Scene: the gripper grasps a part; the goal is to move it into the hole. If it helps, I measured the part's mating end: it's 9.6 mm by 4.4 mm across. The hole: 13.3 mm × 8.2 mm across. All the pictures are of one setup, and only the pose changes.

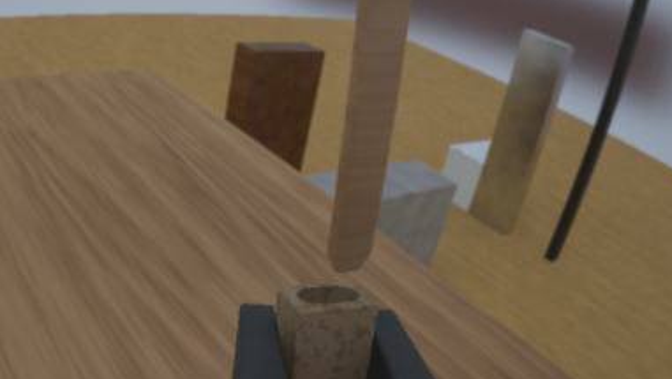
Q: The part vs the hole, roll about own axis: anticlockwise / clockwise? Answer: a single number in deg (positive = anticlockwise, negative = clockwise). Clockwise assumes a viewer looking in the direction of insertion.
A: 0
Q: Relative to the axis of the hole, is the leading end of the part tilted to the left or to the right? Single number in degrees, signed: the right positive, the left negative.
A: -2
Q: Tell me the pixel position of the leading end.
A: (346, 267)

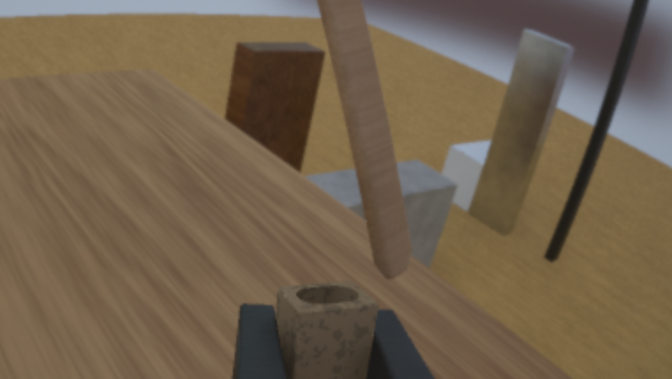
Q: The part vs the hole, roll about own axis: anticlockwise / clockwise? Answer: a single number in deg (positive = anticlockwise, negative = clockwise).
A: 17
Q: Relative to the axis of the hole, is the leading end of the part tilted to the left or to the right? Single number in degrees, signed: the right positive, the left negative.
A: 17
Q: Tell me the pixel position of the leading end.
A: (396, 273)

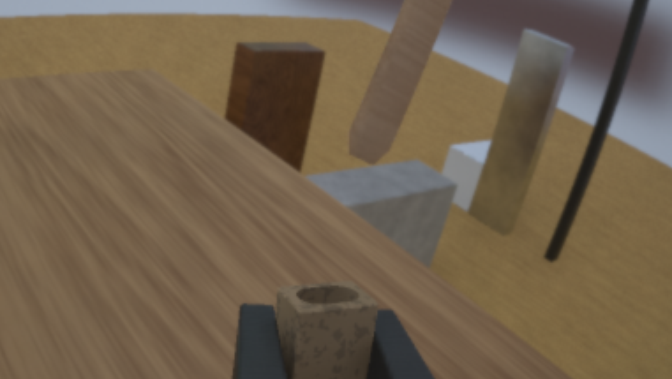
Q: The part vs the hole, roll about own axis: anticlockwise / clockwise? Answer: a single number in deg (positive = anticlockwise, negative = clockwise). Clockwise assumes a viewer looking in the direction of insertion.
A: 1
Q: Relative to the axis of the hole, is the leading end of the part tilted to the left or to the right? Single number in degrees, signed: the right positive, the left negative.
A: -18
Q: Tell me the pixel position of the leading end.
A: (361, 159)

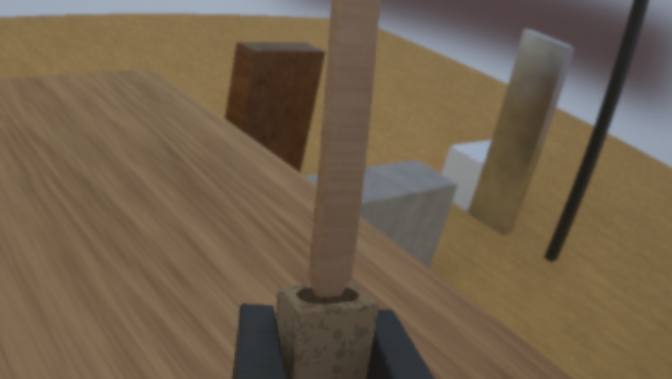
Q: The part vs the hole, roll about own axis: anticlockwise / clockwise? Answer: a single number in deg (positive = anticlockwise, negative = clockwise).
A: 0
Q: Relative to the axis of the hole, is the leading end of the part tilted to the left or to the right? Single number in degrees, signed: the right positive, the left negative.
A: 0
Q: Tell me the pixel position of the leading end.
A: (328, 294)

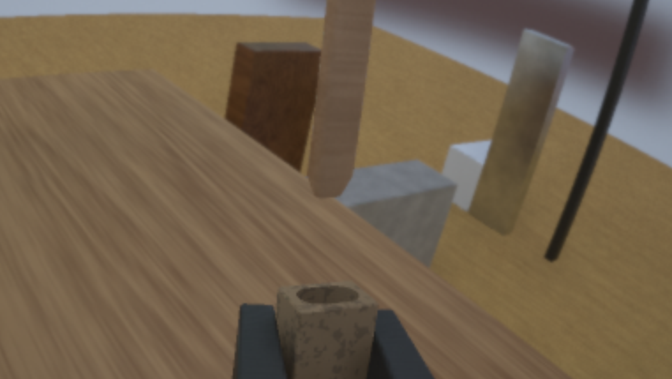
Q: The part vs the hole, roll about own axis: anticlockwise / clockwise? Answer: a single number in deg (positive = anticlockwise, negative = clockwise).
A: 8
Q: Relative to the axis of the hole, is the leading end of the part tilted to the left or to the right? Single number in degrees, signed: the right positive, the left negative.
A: -2
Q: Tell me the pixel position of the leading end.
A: (327, 195)

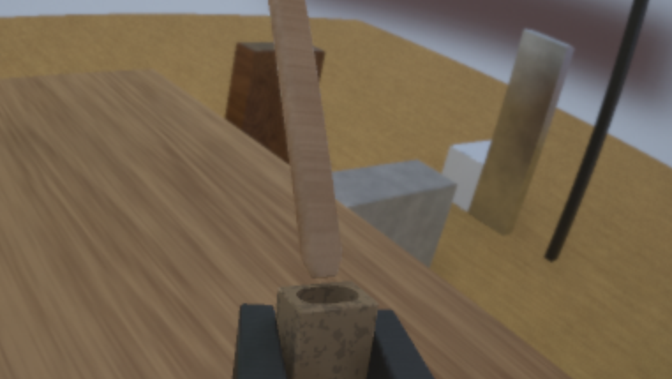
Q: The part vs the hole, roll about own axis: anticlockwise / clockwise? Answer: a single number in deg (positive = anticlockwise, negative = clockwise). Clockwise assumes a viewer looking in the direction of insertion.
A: 11
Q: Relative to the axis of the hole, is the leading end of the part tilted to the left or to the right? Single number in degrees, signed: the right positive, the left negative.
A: 13
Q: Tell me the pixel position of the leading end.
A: (324, 276)

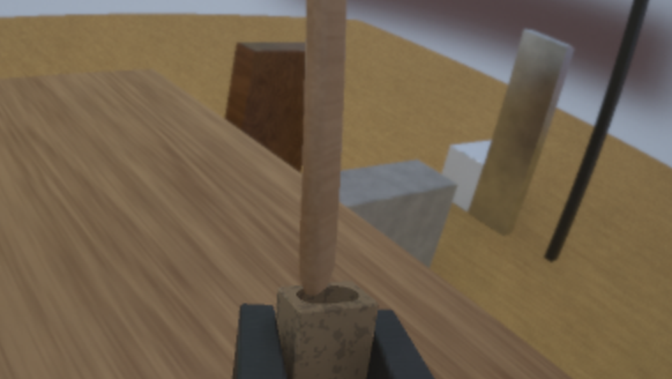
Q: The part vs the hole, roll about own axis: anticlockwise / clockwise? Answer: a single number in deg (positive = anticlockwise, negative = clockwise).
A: 39
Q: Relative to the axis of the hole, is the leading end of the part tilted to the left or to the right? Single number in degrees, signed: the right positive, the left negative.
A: 3
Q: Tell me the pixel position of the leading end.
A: (315, 289)

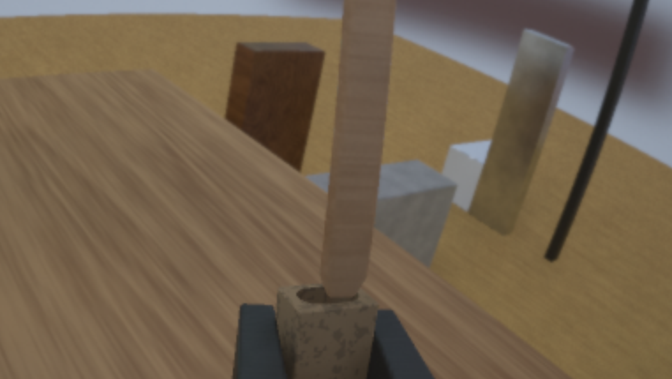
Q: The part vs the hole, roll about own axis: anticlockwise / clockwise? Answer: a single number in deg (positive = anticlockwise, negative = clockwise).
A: -8
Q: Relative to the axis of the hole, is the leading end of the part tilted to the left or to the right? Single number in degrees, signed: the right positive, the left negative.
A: 0
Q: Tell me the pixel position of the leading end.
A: (341, 294)
